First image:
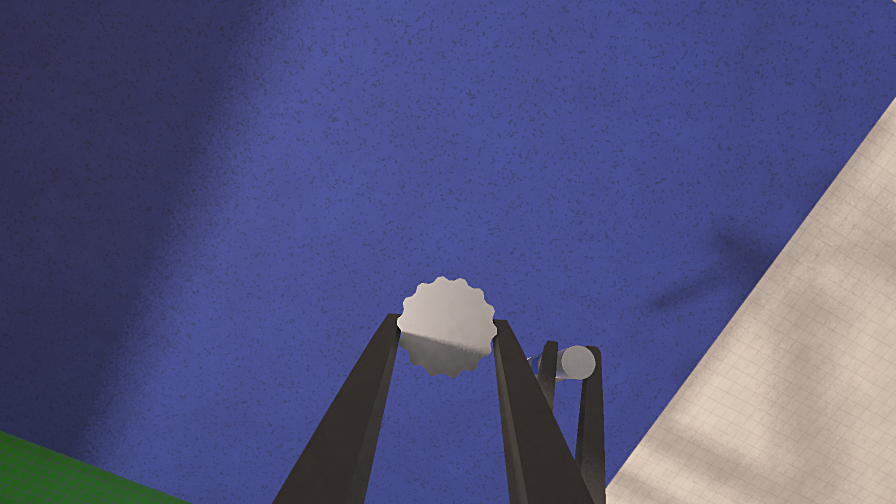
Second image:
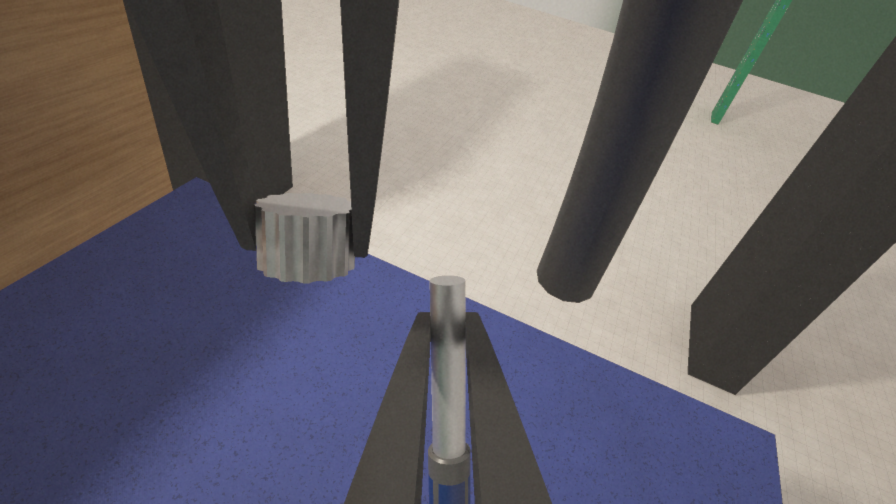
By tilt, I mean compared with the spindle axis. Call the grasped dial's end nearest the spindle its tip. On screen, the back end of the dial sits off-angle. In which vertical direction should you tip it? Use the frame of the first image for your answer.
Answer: Up
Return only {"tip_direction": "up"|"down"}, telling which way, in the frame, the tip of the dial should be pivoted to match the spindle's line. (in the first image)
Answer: {"tip_direction": "down"}
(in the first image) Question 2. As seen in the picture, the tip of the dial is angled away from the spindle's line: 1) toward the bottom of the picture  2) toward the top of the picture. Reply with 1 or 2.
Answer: 2
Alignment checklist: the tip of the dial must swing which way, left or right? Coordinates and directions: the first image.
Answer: right
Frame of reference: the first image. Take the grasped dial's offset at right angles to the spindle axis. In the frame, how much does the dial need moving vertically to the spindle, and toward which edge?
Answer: 9 mm, toward the bottom edge
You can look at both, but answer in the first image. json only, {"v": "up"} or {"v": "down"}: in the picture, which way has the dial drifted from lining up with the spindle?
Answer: {"v": "up"}
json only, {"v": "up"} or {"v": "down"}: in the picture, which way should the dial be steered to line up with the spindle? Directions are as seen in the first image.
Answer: {"v": "down"}
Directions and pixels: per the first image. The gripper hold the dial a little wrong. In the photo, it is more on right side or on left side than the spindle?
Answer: Left side
